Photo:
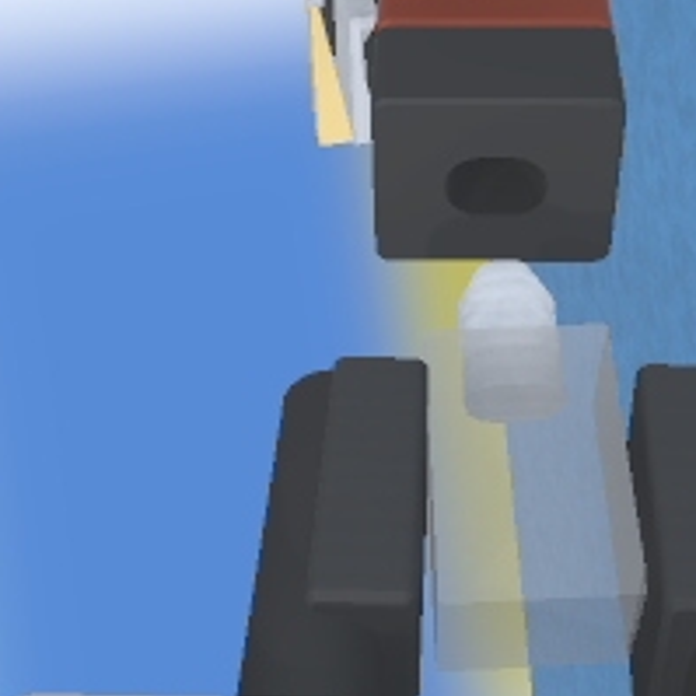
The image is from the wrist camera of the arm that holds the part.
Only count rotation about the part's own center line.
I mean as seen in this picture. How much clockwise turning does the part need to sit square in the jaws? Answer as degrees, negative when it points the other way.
0
